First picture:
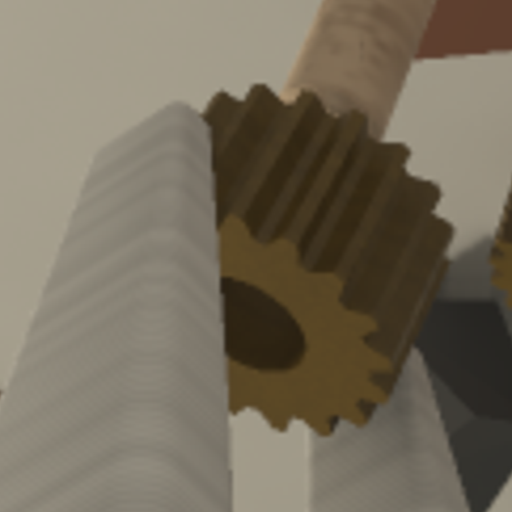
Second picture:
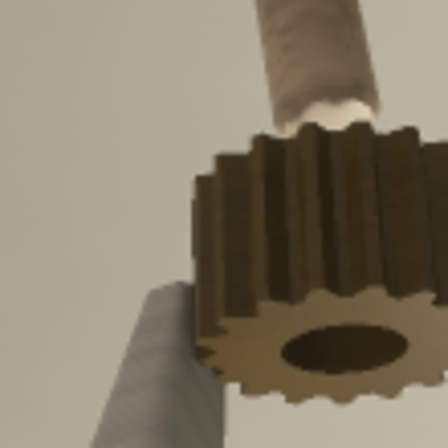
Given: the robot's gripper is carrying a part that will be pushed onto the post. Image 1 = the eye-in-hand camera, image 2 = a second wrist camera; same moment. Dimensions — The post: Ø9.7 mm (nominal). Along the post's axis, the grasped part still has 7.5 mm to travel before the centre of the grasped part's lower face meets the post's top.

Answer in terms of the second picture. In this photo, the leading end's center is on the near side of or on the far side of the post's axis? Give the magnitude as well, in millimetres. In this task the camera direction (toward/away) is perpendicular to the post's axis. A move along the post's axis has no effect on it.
2.2 mm to the near side
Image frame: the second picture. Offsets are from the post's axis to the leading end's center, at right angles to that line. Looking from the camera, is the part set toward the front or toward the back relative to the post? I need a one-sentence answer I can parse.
It is set toward the front.
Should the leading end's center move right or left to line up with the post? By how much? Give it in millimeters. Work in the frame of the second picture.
0.6 mm right
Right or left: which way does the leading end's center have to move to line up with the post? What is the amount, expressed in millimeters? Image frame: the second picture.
0.6 mm right
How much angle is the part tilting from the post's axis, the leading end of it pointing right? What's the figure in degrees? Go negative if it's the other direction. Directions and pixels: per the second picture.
6
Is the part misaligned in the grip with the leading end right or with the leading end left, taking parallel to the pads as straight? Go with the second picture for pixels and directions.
right
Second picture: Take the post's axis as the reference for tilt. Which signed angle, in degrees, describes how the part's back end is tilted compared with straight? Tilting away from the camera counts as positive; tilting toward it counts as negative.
+2°
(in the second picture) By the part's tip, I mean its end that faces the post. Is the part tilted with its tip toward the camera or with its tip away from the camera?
It's tilted 2° with its tip toward the camera.
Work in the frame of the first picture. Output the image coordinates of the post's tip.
(324, 132)
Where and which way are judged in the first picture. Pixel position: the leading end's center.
(315, 196)
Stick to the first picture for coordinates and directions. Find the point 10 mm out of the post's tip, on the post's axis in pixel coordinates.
(285, 225)
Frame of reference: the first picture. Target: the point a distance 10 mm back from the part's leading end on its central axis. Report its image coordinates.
(265, 287)
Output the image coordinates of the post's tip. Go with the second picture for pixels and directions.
(328, 123)
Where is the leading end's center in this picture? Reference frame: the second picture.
(333, 188)
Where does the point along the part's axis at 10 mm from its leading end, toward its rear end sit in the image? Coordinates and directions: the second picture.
(341, 303)
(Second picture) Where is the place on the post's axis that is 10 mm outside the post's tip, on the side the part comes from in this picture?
(347, 226)
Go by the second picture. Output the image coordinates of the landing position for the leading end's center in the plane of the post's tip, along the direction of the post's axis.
(320, 112)
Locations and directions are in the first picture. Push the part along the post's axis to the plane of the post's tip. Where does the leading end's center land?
(343, 127)
